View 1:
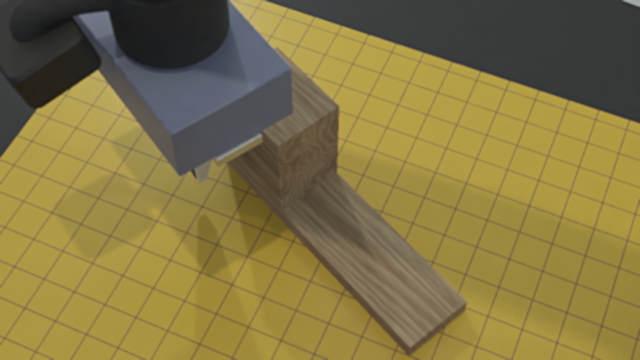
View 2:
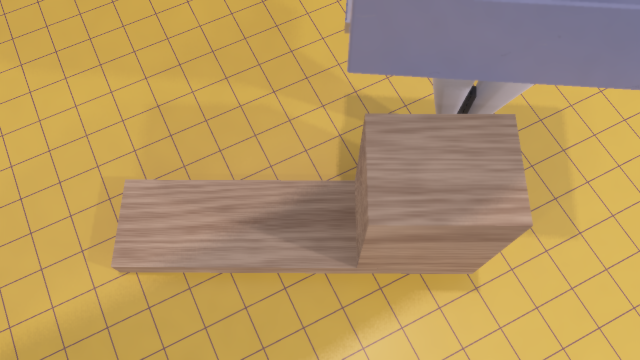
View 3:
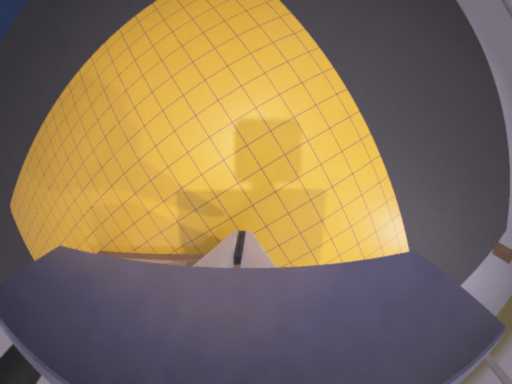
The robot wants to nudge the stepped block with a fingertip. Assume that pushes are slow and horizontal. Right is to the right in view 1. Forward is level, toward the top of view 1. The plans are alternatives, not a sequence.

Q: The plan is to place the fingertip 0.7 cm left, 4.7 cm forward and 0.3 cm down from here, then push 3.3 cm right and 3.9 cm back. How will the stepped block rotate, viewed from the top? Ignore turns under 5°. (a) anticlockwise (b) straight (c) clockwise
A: a

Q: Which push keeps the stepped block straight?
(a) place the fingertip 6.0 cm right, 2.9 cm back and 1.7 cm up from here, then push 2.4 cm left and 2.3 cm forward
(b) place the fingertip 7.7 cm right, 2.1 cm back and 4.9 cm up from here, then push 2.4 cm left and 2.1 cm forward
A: (b)

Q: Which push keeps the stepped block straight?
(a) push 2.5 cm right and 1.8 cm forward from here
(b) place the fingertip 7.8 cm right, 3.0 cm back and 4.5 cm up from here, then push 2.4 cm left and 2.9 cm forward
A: (b)

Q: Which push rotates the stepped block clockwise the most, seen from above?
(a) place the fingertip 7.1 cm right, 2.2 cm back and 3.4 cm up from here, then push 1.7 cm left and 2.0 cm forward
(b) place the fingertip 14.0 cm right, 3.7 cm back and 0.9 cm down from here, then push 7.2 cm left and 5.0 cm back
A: (b)

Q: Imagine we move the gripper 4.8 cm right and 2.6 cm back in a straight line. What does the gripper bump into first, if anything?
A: The stepped block

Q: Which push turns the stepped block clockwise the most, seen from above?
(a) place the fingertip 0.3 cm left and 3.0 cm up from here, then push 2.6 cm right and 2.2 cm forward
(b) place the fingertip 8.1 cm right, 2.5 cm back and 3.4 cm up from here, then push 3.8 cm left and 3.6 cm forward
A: (a)

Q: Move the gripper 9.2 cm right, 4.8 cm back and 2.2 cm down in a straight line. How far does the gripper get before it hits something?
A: About 3.0 cm
